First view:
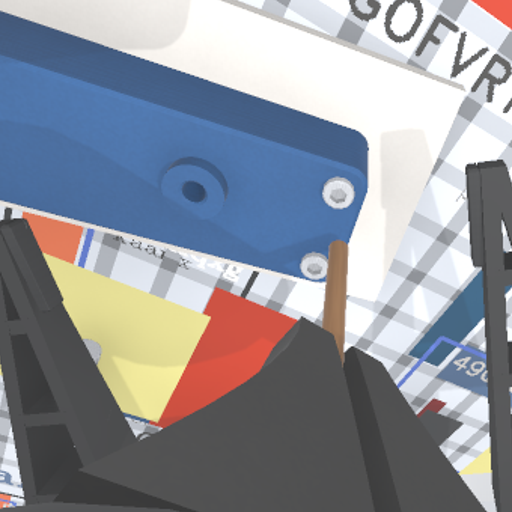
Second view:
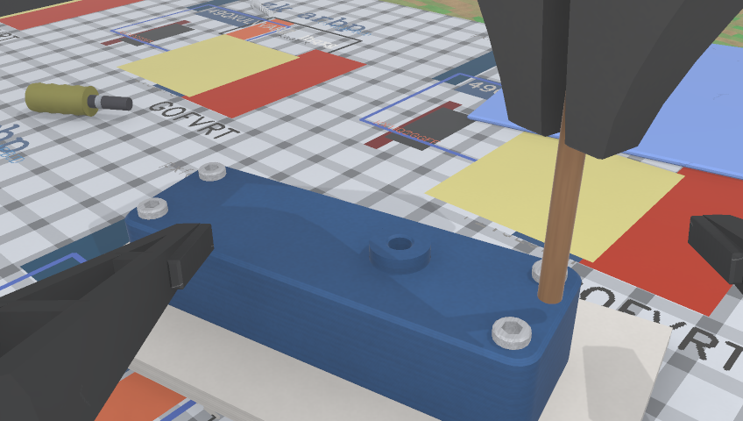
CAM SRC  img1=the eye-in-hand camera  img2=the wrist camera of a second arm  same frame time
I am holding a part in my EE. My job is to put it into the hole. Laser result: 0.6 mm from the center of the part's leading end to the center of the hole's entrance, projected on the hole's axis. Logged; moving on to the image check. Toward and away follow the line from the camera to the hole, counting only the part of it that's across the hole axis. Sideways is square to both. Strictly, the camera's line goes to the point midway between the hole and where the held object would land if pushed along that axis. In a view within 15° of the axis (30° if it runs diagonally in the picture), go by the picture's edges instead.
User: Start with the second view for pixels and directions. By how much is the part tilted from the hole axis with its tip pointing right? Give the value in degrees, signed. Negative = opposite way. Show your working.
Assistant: Tip at (549, 296)
20 mm back along its center line: (565, 191)
If it were straight, that would be at (564, 190)
The difference has a component of 1.1 px right
At about 6.88 px/mm, that's 1.1 / 6.88 = 0.2 mm
Its back end leans asin(0.2 / 20) = 1° that way, so its tip points left
Answer: -1

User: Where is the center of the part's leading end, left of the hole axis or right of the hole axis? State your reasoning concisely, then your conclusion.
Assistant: Tip at (549, 296), hole at (399, 241)
Gap along the axis ≈ 0.6 mm
Pushed straight in, it lands at (549, 298)
Its miss has a component of 152.2 px right
Scale that way ≈ 5.75 px/mm
Offset = 152.2 / 5.75 = 26.5 mm
Answer: Right

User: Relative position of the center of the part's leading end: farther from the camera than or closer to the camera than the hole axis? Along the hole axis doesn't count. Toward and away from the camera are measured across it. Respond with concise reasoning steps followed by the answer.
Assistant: The second view: tip at (549, 296), hole at (399, 241)
The first view: tip at (338, 248), hole at (193, 193)
Let g be the gap along the axis, d the offset away from the second view's camera, and s the offset to the right in the second view
s ≈ 26.5 mm
In the second view it looks -8.9 mm out along the axis: 0.83 g + 0.55 d - 0.07 s = -8.9
In the first view it looks -4.1 mm out along the axis: 0.54 g - 0.67 d - 0.51 s = -4.1
Solving: g = 0.5 mm, d = -13.6 mm
Answer: Closer
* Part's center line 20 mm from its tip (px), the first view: (334, 311)
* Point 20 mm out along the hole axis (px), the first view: (162, 252)
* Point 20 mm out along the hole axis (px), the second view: (399, 145)
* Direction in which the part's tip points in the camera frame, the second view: [0.01, 0.85, 0.53]
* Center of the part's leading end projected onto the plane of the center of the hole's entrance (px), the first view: (338, 246)

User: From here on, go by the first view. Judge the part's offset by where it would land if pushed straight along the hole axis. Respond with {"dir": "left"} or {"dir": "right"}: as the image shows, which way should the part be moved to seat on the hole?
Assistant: {"dir": "left"}

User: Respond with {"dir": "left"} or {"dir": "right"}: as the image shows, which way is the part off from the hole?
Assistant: {"dir": "right"}
